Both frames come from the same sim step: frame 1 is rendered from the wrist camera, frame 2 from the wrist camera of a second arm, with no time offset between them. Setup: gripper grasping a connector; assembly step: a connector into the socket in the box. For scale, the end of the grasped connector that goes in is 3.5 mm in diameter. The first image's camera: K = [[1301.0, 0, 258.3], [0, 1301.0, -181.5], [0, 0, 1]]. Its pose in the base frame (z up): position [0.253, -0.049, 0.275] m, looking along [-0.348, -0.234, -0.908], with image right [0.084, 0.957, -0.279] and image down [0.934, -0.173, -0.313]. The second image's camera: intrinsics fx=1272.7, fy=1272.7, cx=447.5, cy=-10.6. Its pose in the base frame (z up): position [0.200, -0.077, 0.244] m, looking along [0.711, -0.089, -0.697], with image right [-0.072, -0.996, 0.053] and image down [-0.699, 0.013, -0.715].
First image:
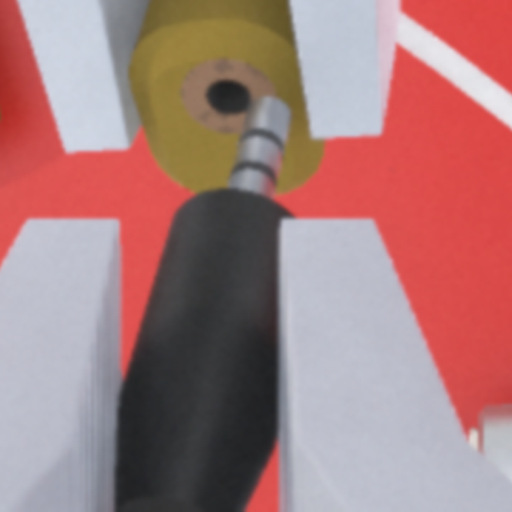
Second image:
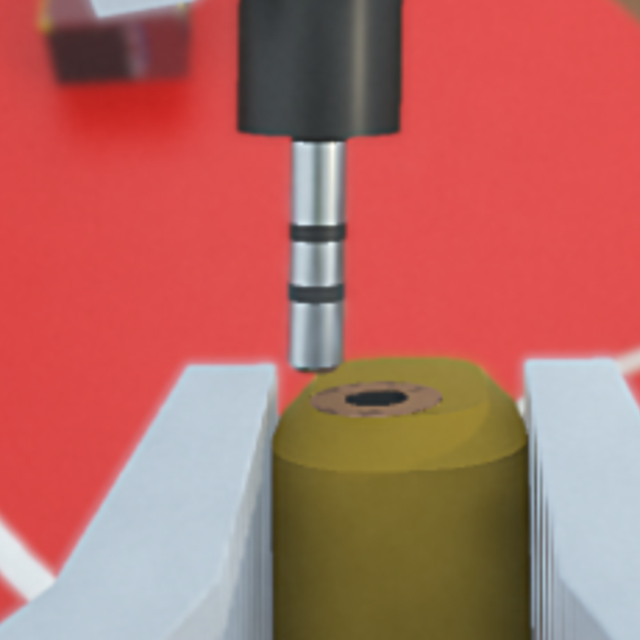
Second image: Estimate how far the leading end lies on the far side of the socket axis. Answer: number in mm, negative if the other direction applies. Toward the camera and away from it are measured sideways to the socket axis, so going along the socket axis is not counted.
0

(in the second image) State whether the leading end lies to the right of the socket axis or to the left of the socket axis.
Left

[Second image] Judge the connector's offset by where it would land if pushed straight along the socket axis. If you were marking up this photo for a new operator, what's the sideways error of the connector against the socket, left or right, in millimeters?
Left, 4 mm

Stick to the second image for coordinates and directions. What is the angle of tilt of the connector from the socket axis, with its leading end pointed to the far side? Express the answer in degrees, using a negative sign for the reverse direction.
2

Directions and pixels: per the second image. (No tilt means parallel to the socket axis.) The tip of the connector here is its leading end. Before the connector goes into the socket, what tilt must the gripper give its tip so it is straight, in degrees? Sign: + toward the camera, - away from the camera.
+2°

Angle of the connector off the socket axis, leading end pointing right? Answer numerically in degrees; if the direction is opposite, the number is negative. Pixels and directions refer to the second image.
-2

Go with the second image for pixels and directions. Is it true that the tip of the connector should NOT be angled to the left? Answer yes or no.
yes

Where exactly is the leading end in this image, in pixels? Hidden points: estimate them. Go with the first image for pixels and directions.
(269, 110)

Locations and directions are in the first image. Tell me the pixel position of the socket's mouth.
(228, 97)

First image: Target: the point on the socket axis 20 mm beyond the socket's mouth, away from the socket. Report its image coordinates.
(185, 295)

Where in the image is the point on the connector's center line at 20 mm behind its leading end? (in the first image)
(222, 310)

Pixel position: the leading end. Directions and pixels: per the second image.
(315, 369)

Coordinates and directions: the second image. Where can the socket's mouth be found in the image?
(376, 399)

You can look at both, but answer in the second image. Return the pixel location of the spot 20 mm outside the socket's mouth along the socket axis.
(371, 59)

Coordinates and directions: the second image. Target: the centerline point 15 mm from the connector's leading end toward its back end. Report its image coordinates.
(319, 114)

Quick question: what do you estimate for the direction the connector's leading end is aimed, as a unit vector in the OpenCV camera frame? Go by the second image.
[-0.01, 1.00, -0.03]

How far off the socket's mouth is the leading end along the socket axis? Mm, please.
2 mm

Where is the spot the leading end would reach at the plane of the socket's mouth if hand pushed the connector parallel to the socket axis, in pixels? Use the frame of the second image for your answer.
(315, 399)

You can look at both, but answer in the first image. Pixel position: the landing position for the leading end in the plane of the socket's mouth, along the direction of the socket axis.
(272, 95)

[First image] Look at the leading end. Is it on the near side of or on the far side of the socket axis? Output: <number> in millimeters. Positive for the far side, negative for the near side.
-1
